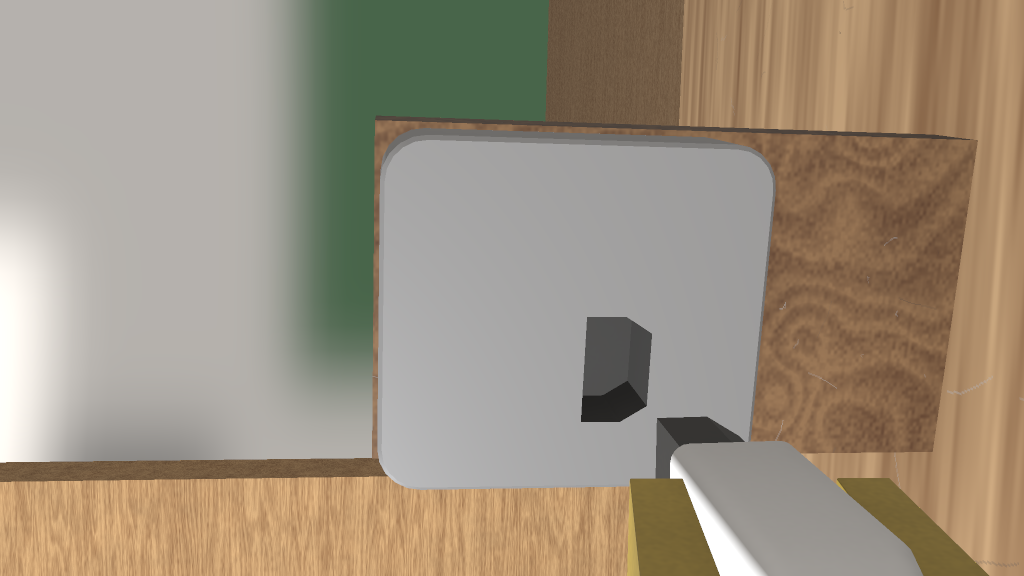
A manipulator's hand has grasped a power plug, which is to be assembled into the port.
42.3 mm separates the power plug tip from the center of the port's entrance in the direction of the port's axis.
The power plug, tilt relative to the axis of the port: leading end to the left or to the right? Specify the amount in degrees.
right, 2.1°
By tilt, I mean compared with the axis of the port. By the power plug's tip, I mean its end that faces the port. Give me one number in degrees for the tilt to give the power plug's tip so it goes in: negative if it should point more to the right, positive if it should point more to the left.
+2.1°
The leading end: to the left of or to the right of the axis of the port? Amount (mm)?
right, 0.4 mm
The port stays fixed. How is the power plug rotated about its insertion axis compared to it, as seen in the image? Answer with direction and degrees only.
counterclockwise 2.1 degrees
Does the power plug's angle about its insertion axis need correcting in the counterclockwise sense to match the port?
No.
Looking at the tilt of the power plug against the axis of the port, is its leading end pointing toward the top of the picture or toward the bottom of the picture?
down
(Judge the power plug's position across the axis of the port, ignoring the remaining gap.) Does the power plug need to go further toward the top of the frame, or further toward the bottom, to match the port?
Further toward the top
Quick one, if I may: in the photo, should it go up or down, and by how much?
Up, 1.5 mm
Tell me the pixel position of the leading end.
[696, 483]
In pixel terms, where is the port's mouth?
[616, 370]
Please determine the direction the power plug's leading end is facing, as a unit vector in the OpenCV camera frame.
[-0.09, -0.16, 0.98]
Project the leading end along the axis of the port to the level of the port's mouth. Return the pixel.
[618, 378]
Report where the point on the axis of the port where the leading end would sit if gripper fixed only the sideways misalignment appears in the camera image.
[693, 473]
